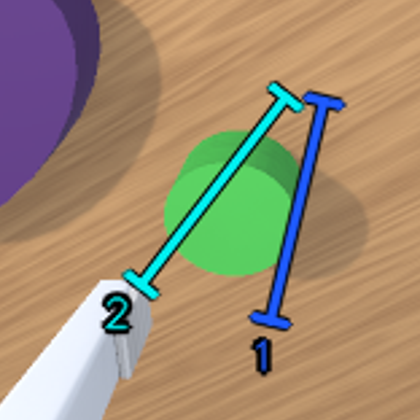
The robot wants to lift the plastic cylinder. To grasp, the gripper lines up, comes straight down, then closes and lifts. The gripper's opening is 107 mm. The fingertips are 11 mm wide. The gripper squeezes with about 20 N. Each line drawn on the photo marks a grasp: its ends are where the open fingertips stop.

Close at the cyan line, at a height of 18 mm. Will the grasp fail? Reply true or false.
false
